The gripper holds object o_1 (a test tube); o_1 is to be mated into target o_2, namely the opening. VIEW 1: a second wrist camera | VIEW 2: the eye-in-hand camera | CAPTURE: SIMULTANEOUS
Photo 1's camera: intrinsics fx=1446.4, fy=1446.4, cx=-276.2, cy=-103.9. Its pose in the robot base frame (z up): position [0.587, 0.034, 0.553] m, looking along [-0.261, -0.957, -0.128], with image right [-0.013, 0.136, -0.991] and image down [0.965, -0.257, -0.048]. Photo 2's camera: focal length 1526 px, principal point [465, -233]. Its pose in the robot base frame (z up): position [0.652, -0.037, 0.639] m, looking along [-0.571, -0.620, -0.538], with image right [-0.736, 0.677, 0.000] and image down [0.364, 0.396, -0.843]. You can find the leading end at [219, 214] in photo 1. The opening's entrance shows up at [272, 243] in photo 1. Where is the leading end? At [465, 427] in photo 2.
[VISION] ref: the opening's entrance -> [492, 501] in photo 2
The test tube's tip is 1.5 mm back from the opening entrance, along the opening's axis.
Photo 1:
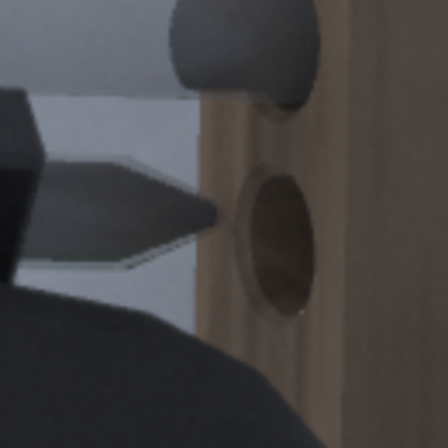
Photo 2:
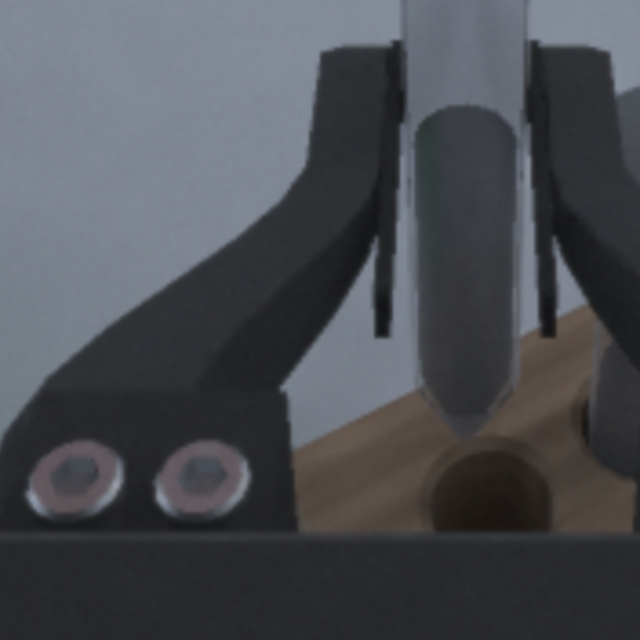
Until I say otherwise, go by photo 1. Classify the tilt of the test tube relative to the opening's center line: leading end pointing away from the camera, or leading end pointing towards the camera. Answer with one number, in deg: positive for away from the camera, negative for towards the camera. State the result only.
0

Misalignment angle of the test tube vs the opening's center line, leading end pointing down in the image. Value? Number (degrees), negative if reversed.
0

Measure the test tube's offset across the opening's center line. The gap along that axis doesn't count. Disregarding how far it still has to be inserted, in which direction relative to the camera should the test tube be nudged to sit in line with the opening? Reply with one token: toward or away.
toward

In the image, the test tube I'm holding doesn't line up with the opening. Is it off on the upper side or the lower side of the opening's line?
upper

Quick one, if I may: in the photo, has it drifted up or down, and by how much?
Up, 2.9 mm
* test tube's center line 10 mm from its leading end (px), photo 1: [131, 212]
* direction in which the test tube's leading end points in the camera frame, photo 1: [0.99, 0.05, 0.13]
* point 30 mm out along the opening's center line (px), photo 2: [495, 329]
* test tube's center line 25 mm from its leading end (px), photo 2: [465, 286]
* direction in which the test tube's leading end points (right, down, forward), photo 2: [0.00, 0.84, 0.54]
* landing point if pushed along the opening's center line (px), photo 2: [465, 435]
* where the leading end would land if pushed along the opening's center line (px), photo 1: [232, 214]
